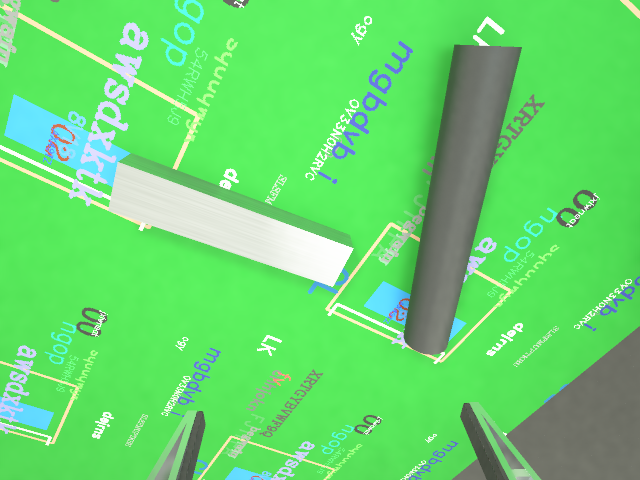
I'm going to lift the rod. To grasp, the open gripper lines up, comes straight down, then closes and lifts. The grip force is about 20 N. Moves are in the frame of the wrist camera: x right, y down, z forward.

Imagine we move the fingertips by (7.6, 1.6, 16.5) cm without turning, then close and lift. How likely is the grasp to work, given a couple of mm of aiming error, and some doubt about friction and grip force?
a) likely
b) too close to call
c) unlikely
b

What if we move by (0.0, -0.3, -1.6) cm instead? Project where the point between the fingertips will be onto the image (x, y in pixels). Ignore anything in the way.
(336, 429)

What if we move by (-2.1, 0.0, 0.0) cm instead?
(267, 412)

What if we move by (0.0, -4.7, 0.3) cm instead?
(334, 264)

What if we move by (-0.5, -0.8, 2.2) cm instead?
(319, 365)

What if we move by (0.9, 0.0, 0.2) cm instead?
(364, 411)

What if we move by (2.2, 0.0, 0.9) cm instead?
(397, 401)

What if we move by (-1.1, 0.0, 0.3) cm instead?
(301, 408)
